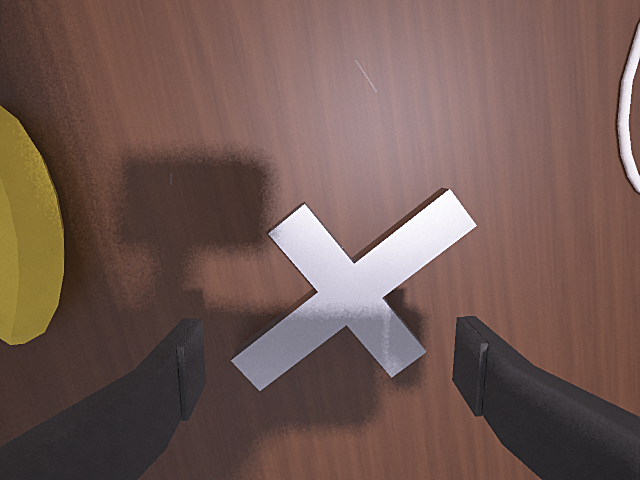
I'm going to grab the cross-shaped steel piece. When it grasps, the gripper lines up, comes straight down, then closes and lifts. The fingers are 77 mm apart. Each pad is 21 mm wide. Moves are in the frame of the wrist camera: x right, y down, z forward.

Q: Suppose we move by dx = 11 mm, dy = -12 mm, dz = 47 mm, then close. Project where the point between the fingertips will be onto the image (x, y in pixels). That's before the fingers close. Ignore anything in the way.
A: (352, 290)

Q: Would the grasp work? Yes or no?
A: Yes
